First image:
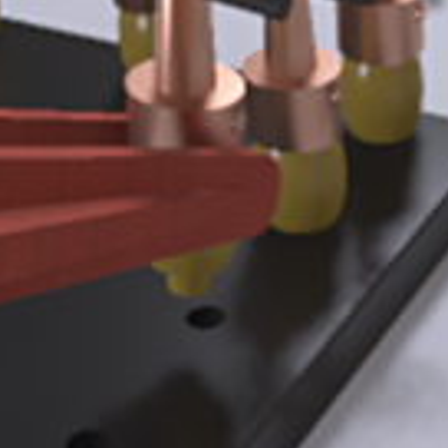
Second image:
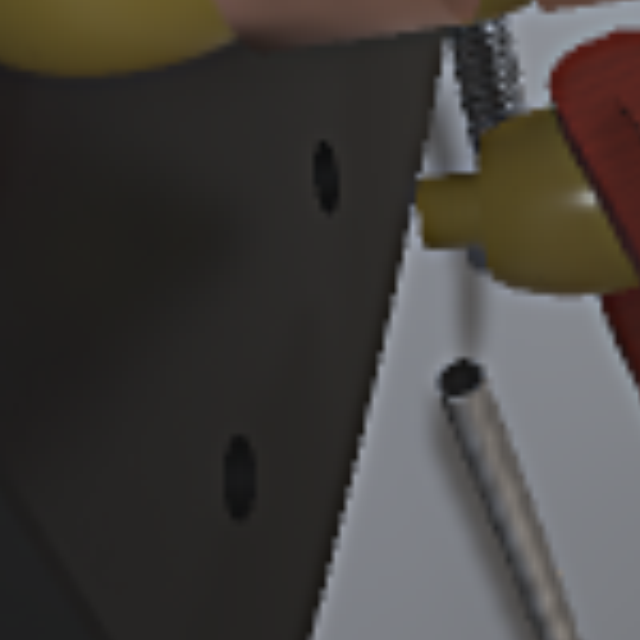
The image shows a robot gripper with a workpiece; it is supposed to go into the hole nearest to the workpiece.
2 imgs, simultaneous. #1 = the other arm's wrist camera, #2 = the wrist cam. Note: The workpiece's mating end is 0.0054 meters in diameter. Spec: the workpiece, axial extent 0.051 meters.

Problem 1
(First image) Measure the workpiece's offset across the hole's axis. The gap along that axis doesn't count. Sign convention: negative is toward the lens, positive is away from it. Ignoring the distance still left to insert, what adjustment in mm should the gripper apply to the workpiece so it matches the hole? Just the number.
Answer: 4.0

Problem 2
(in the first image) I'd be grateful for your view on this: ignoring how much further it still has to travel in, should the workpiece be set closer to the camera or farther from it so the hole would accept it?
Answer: farther

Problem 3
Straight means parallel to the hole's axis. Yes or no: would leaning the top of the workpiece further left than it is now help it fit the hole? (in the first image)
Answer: yes

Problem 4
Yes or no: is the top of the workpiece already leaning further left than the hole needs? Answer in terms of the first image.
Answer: no

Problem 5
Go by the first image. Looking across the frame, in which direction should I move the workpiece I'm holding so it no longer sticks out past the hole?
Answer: To the right.

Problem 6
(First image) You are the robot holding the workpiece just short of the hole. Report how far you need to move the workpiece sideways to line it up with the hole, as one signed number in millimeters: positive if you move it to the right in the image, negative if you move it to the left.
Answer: +1.6 mm

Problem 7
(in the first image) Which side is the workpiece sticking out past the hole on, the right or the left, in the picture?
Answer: left
